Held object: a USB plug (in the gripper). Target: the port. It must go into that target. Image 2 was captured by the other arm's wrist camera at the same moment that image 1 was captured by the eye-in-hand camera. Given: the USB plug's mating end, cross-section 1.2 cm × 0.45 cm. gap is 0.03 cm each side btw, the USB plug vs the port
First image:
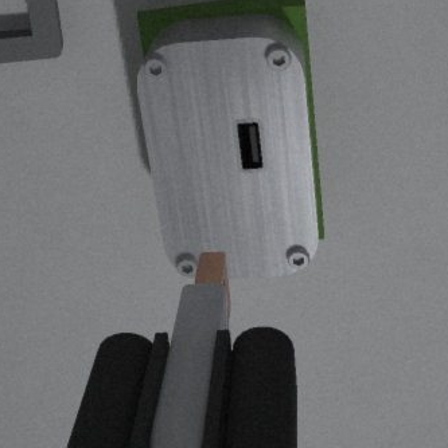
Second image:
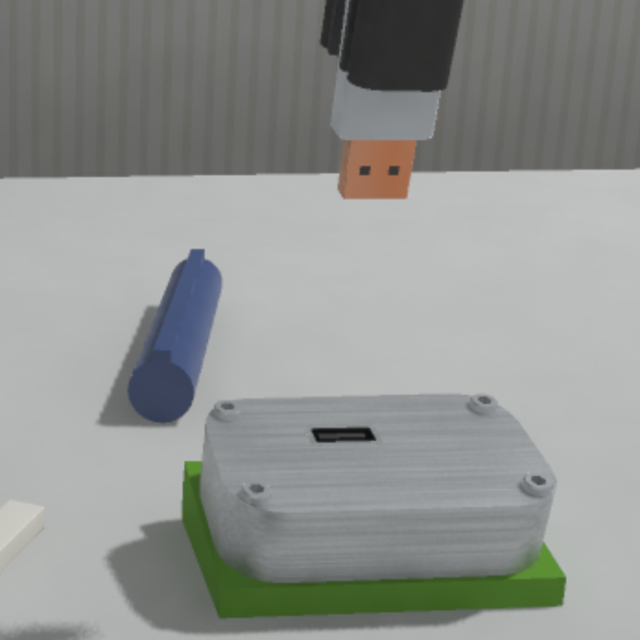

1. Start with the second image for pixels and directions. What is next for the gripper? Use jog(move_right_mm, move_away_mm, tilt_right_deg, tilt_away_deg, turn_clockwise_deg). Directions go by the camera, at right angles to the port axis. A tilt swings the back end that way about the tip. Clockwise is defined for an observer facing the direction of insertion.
jog(1.4, 3.5, 0, 0, -2)
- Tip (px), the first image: (215, 279)
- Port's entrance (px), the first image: (250, 146)
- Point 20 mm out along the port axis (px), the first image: (245, 188)
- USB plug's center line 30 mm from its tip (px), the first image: (195, 409)
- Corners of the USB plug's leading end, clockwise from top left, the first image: (199, 251), (225, 250), (231, 306), (206, 307)
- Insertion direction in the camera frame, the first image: [0.00, -0.37, 0.93]
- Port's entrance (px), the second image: (343, 434)
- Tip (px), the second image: (371, 194)
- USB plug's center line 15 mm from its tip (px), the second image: (383, 117)
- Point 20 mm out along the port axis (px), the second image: (356, 351)
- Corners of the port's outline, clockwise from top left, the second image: (309, 428), (369, 427), (377, 441), (316, 442)
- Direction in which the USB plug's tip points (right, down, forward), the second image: [-0.02, 0.88, 0.47]
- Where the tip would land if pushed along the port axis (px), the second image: (334, 442)
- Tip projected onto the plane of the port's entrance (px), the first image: (237, 137)

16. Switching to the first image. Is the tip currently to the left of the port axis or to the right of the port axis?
Left

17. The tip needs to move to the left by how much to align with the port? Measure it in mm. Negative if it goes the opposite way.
-3
